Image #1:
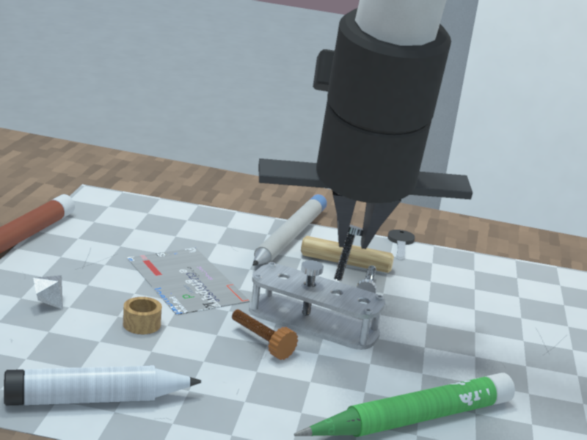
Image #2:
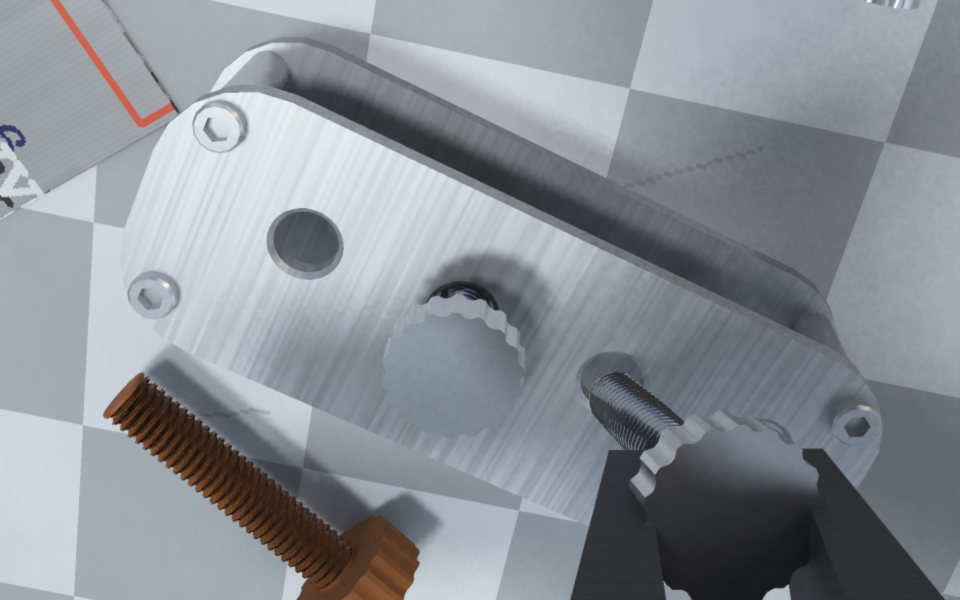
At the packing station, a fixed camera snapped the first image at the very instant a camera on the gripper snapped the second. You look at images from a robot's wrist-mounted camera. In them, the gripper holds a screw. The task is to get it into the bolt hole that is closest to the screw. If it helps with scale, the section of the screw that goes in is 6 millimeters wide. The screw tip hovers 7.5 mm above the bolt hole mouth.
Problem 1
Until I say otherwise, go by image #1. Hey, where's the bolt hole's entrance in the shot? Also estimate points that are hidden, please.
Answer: (336, 292)
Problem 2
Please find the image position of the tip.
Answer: (337, 279)
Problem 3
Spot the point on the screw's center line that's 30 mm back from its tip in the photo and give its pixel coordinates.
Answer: (350, 235)
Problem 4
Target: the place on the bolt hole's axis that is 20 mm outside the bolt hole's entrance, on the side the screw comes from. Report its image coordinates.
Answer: (340, 264)
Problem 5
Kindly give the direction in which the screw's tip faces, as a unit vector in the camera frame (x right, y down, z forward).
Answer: [-0.28, 0.95, 0.11]
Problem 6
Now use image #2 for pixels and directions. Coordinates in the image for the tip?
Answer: (614, 397)
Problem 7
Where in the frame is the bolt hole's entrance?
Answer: (612, 384)
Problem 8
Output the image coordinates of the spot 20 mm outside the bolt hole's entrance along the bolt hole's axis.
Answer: (622, 486)
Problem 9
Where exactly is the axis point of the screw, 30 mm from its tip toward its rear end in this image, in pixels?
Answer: (708, 491)
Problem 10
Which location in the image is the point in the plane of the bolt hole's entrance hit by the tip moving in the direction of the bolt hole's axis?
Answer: (611, 363)
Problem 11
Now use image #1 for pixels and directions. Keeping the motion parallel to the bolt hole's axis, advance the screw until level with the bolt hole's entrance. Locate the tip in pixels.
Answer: (336, 290)
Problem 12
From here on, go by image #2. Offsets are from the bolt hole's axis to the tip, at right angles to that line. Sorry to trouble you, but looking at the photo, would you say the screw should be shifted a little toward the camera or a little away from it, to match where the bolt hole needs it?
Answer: away
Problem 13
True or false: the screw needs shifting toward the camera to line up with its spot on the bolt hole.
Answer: False
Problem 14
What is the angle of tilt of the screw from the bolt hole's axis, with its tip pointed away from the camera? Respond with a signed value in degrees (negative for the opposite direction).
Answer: 14.6
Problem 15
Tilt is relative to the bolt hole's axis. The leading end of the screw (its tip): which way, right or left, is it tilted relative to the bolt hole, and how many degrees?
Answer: Left, 12.7°
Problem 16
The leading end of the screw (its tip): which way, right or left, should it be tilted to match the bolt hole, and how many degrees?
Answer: Right, 12.7°
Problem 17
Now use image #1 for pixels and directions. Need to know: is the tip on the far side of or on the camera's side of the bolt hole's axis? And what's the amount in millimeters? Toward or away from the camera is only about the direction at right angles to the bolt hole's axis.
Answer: Far side, 2.6 mm
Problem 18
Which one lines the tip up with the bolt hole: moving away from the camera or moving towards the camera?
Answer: Towards
